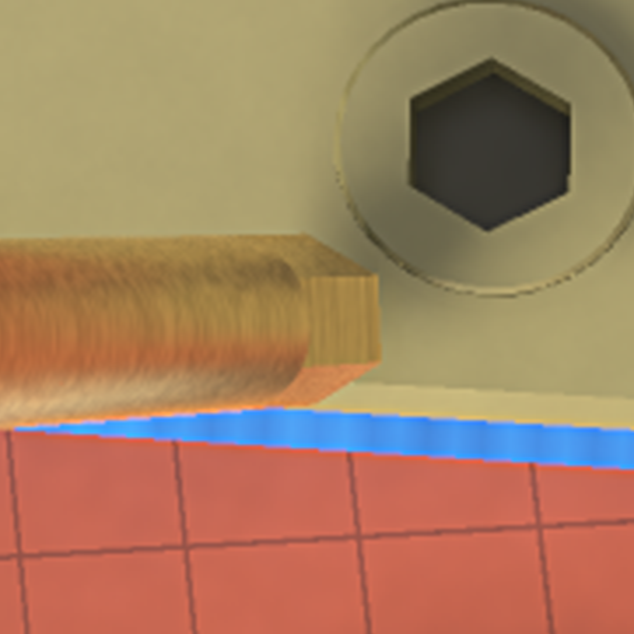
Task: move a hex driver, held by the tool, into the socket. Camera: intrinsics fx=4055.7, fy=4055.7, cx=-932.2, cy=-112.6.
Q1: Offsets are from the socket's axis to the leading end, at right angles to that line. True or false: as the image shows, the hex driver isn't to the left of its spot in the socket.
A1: False
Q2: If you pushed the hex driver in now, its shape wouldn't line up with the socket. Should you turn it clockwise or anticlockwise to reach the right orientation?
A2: Turn it clockwise.
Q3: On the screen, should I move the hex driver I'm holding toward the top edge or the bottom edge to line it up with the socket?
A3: top
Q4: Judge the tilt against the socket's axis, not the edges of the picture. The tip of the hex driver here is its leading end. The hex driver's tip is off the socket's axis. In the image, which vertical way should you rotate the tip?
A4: Down
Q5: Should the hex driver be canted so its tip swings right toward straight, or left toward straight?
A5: Left
